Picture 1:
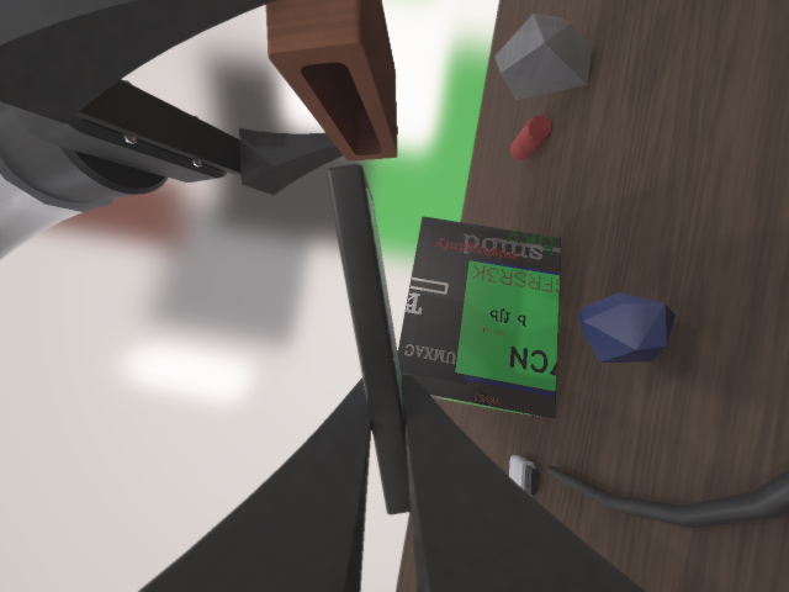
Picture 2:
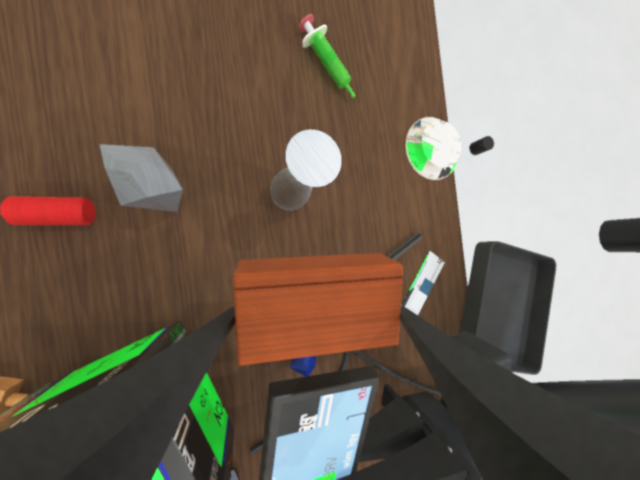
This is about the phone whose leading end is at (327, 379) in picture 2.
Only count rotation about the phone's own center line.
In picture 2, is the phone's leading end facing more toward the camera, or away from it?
Toward
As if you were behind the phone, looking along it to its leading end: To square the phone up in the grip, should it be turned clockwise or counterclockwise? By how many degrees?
0 degrees
